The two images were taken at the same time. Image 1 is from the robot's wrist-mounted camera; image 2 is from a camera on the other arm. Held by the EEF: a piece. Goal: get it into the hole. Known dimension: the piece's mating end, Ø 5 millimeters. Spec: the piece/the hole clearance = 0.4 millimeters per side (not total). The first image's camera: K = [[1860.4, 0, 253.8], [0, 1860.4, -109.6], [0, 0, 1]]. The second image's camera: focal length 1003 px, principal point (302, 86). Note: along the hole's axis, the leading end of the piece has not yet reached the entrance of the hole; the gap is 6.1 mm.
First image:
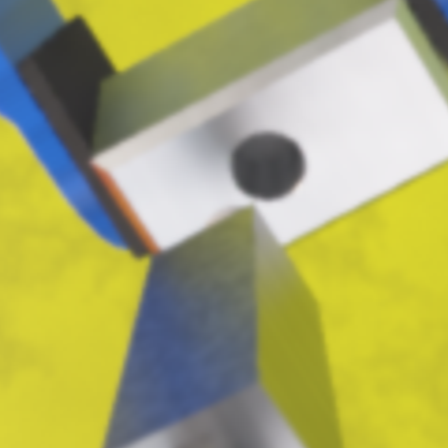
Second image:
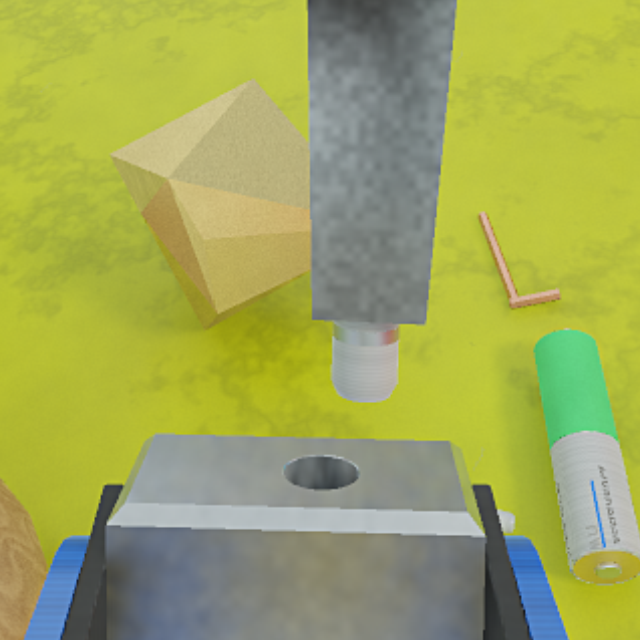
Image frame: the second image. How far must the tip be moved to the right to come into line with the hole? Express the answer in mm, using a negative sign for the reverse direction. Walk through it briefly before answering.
Tip at (363, 392), hole at (321, 471)
Gap along the axis ≈ 6.1 mm
Pushed straight in, it lands at (362, 469)
Its miss has a component of 41.3 px to the right
Scale that way ≈ 13.12 px/mm
Offset = 41.3 / 13.12 = 3.1 mm
Answer: -3.1
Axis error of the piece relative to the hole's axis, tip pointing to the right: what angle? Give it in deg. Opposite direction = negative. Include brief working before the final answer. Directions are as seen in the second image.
Tip at (363, 392)
20 mm back along its center line: (373, 131)
If it were straight, that would be at (367, 130)
The difference has a component of 6.4 px to the right
At about 13.44 px/mm, that's 6.4 / 13.44 = 0.5 mm
Its tail end leans asin(0.5 / 20) = 1° that way, so its tip points to the left
Answer: -1
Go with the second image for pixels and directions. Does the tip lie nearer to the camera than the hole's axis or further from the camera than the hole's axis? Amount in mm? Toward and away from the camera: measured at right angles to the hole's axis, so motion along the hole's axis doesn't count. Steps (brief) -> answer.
The second image: tip at (363, 392), hole at (321, 471)
The first image: tip at (236, 230), hole at (268, 167)
Let g be the gap along the axis, d the offset away from the second image's camera, and s the offset to the right in the second image
s ≈ 3.2 mm
In the second image it looks 5.7 mm out along the axis: 0.91 g + 0.42 d - 0.01 s = 5.7
In the first image it looks 4.4 mm out along the axis: 0.44 g + 0.81 d + 0.4 s = 4.4
Solving: g = 6.0 mm, d = 0.6 mm
Answer: Further, 0.6 mm
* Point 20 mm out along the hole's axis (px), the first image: (277, 304)
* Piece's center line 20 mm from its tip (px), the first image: (232, 386)
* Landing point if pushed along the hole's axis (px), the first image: (235, 191)
